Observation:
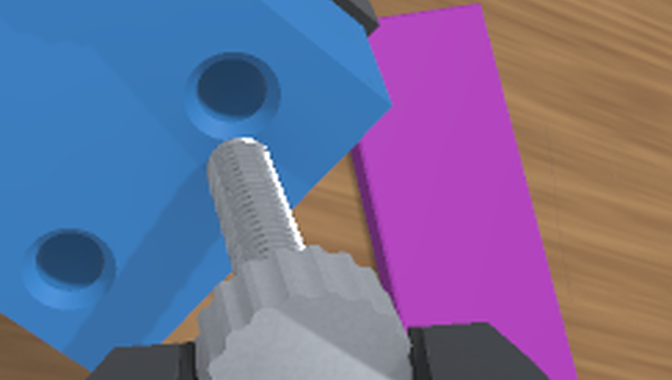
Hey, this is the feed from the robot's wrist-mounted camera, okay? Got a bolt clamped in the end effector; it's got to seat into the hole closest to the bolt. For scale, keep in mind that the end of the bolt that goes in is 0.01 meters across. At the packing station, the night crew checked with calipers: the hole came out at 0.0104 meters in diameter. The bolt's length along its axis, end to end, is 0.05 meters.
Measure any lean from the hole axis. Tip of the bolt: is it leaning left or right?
Left.
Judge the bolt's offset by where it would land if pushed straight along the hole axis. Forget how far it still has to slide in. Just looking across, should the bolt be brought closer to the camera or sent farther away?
closer
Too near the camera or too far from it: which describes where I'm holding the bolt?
Too far from it.
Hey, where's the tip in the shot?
(238, 165)
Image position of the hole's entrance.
(232, 96)
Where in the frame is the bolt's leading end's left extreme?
(206, 171)
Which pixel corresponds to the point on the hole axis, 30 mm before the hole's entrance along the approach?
(243, 205)
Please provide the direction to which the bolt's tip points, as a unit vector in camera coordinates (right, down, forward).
[-0.20, -0.30, 0.93]
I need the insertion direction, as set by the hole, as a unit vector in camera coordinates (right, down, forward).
[-0.09, -0.31, 0.95]
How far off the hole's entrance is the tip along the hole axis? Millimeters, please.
1.6 mm
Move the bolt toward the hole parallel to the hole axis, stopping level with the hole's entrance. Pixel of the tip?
(237, 160)
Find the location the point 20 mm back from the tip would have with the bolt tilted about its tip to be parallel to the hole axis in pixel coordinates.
(246, 241)
